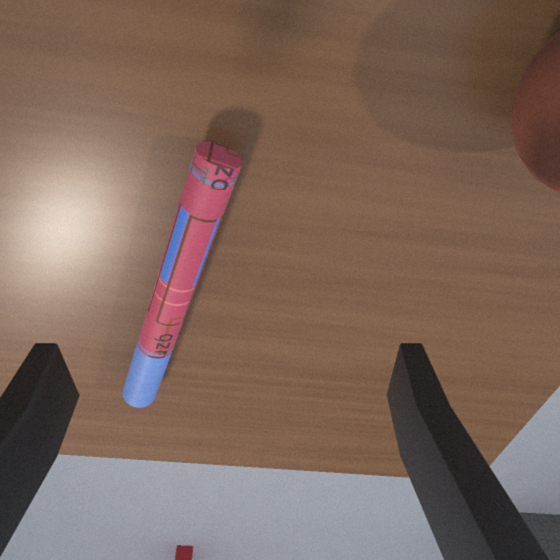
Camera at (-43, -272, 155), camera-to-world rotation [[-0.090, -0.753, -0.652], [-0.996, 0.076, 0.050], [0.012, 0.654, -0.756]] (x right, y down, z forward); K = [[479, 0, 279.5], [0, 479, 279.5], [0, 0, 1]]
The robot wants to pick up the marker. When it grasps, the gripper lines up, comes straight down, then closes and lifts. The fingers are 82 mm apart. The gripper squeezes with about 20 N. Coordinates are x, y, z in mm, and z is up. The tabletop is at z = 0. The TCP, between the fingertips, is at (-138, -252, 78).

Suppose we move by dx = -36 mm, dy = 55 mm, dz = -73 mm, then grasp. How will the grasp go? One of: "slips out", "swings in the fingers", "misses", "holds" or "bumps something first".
holds

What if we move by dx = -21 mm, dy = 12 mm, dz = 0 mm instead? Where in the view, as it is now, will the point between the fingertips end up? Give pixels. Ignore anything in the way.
(200, 420)

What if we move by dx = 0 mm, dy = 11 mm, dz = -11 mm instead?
(195, 340)

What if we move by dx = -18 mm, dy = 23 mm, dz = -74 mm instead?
(192, 253)

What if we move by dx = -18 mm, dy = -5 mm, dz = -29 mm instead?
(262, 332)
